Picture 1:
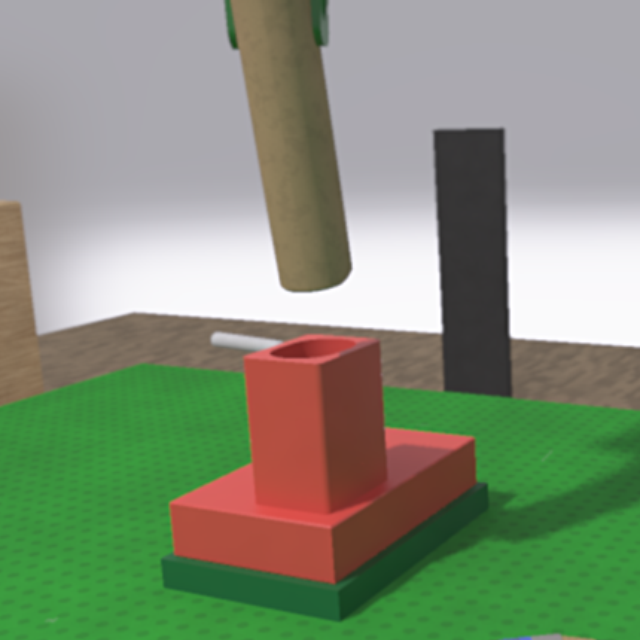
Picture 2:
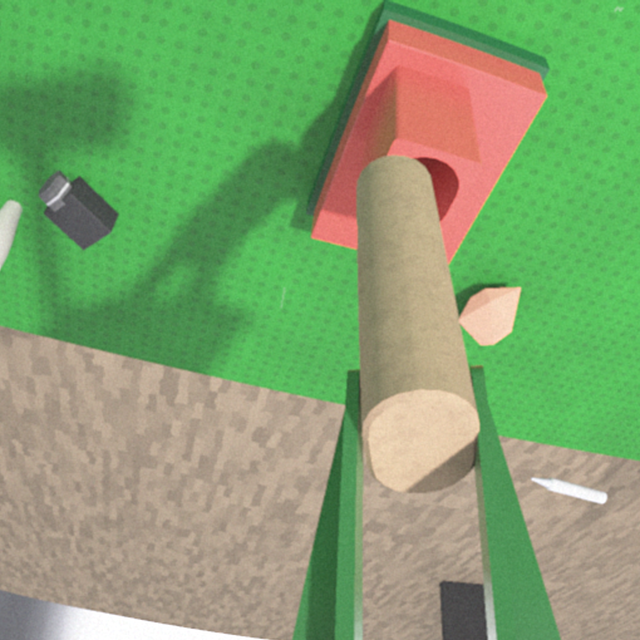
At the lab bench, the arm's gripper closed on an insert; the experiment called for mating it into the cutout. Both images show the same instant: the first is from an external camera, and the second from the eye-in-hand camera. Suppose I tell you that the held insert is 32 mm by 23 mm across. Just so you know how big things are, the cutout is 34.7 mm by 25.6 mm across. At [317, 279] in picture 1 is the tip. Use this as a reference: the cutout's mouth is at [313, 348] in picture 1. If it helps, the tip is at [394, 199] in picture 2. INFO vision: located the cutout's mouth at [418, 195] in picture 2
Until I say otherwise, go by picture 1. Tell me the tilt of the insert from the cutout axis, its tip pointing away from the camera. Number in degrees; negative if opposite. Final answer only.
+7

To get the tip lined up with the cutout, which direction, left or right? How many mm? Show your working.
Tip at [317, 279], cutout at [313, 348]
Gap along the axis ≈ 27.8 mm
Pushed straight in, it lands at [323, 360]
Its miss has a component of 8.5 px right
Scale that way ≈ 2.9 px/mm
Offset = 8.5 / 2.9 = 2.9 mm
So: 2.9 mm left

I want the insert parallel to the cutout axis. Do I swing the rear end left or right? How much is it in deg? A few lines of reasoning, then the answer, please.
Tip at [317, 279]
50 mm back along its center line: [293, 129]
If it were straight, that would be at [307, 127]
The difference has a component of 13.8 px left
At about 3.15 px/mm, that's 13.8 / 3.15 = 4.4 mm
Its rear end leans asin(4.4 / 50) = 5° that way, so its tip points right
So: 5° right

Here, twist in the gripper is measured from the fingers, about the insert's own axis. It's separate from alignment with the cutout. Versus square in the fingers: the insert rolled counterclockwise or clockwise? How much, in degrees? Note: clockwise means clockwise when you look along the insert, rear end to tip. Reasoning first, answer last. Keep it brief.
Across its tip, its midline runs from [287, 282] to [348, 277]
Square in the fingers, that would run from [287, 282] to [347, 277]
So it's rolled about 1° counterclockwise
So: 1° counterclockwise

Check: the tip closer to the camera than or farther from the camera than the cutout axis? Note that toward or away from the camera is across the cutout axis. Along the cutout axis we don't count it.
Closer

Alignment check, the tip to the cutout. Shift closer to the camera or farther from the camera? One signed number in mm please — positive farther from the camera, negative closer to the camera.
+21.7

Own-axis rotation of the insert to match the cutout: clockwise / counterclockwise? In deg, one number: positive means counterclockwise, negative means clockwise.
-23
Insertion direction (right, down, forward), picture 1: [0.03, 0.97, 0.22]
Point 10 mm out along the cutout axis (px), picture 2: [419, 213]
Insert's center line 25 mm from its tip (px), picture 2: [399, 244]
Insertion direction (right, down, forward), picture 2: [-0.05, -0.77, 0.64]
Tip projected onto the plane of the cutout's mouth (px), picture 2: [395, 148]
